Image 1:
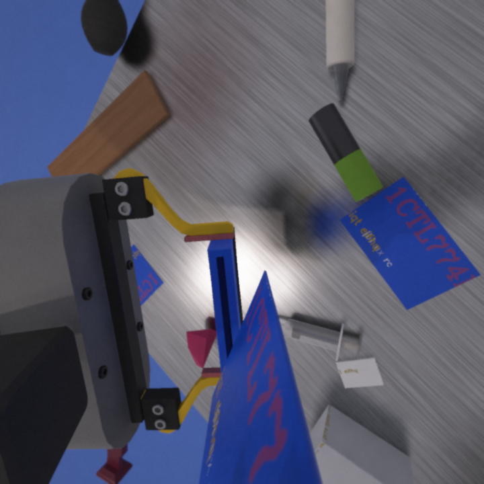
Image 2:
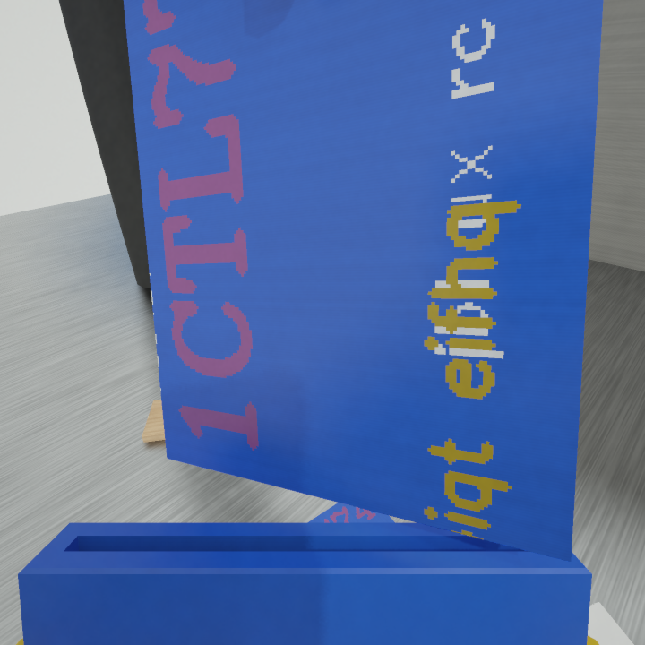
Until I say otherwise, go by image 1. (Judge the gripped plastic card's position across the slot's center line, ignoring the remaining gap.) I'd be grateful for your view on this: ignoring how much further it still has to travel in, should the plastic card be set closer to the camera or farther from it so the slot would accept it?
closer
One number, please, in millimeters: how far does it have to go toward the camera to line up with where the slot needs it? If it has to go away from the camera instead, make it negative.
+1.6 mm
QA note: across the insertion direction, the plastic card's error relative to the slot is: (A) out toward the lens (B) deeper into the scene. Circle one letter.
B
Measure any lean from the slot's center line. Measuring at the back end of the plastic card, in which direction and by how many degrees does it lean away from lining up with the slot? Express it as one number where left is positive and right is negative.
+2.2°
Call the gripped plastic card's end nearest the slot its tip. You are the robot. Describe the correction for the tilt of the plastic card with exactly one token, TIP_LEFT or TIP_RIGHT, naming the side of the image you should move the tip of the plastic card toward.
TIP_LEFT
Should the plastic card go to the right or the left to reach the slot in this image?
The left
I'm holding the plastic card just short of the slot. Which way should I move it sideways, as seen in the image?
Left.
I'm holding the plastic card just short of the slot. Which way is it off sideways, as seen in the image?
Right.
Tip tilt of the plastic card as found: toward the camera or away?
As found, the tip is tilted 1.8° away from the camera.
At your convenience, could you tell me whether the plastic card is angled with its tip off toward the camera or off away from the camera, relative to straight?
Away
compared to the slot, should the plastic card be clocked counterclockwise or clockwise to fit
counterclockwise
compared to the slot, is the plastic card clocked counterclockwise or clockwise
clockwise
